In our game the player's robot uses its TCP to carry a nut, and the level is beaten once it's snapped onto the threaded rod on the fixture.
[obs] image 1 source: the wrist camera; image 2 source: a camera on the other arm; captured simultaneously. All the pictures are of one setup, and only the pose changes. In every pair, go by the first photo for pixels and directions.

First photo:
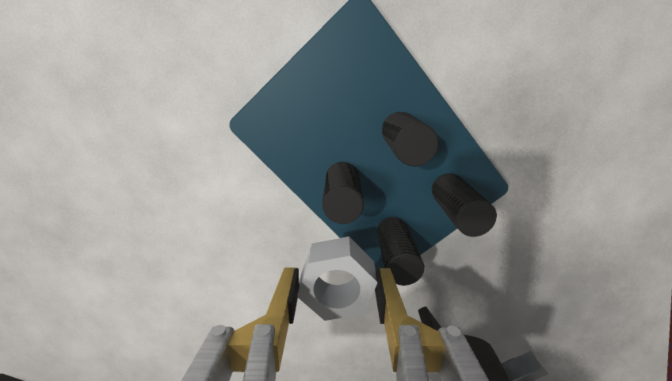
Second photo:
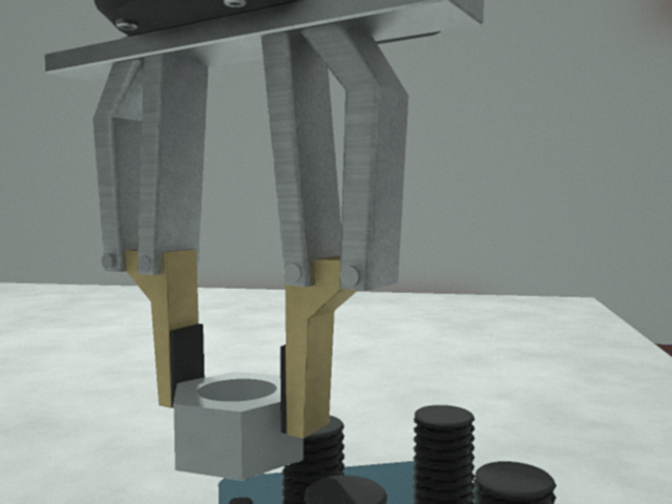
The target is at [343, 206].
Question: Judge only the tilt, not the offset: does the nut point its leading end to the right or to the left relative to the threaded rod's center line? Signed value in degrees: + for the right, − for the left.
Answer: 0.0
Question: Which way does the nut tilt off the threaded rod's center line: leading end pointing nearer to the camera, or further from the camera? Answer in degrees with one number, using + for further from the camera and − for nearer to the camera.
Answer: 0.0
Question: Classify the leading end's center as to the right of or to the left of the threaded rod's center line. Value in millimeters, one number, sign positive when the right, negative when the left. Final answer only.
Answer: -3
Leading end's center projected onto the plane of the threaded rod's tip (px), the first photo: [337, 265]

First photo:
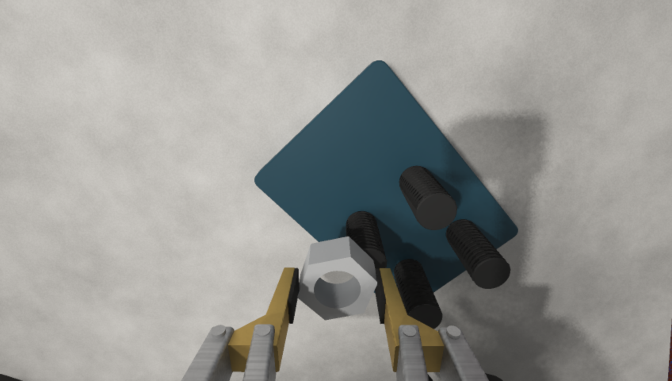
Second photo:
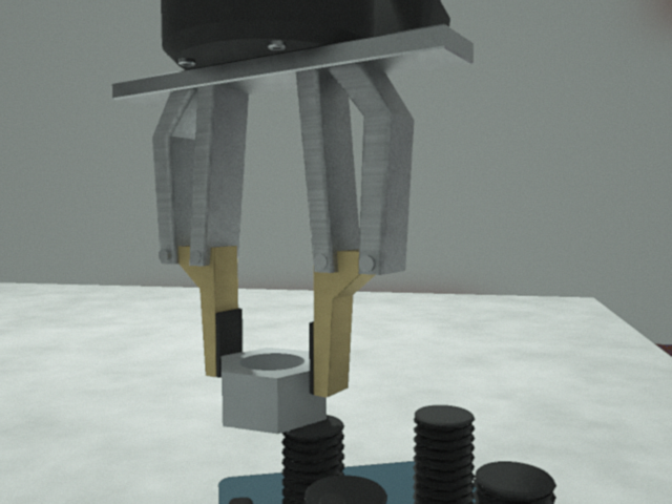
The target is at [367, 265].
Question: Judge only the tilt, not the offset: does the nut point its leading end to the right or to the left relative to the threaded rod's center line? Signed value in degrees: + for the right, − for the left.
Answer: -0.7
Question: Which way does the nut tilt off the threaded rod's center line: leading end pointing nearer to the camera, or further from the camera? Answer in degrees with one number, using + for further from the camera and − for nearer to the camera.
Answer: -1.1
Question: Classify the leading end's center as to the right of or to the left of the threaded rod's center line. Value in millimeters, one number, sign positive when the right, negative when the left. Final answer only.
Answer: -15
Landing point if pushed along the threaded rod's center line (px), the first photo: [336, 266]

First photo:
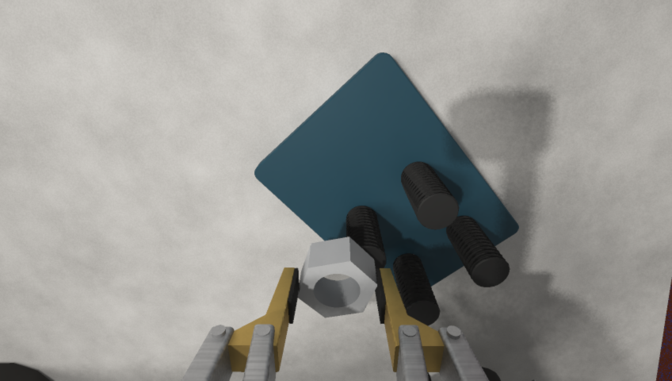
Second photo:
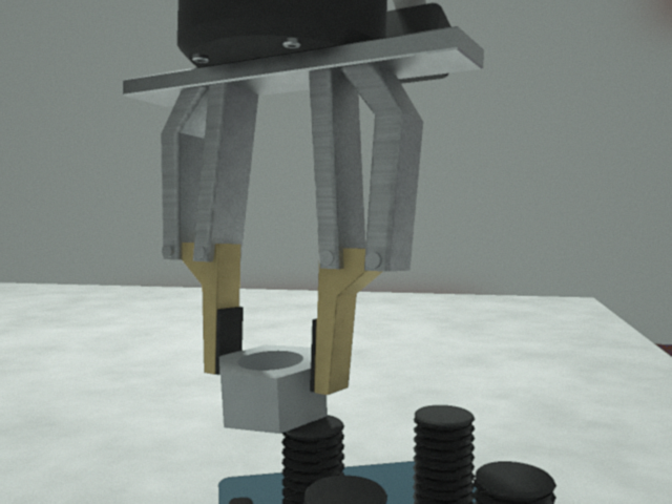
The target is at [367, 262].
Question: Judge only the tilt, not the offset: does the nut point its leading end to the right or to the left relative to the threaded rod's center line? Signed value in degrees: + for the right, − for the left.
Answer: 0.3
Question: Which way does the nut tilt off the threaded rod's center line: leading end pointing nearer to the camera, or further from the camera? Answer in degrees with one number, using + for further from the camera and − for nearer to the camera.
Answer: -3.9
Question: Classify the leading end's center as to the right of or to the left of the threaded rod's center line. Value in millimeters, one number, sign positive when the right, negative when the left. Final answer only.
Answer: -15
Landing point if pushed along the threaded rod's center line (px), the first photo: [337, 263]
